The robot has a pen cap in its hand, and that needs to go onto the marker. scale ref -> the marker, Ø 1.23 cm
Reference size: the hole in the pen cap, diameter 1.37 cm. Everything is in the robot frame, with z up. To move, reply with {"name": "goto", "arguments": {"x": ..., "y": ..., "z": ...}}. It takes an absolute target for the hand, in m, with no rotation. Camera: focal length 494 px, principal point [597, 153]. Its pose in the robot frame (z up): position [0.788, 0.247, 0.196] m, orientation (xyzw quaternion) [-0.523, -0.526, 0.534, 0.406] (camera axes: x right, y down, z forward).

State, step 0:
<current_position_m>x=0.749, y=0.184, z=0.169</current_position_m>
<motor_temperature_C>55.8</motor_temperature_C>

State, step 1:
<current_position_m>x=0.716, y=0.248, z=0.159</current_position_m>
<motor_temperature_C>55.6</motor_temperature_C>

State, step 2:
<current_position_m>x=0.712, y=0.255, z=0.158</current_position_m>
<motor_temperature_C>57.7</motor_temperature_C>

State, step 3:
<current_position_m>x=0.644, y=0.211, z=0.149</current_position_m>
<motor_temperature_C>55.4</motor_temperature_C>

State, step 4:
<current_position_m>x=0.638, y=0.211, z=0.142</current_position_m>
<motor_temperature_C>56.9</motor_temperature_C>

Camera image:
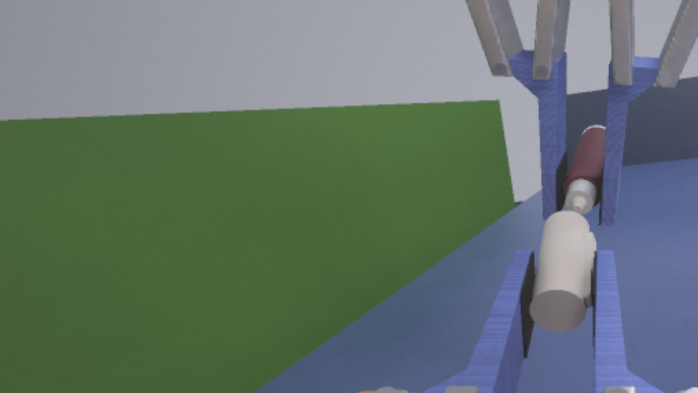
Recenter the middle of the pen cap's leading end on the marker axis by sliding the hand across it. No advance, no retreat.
{"name": "goto", "arguments": {"x": 0.638, "y": 0.213, "z": 0.143}}
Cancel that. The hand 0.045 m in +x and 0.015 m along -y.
{"name": "goto", "arguments": {"x": 0.683, "y": 0.196, "z": 0.142}}
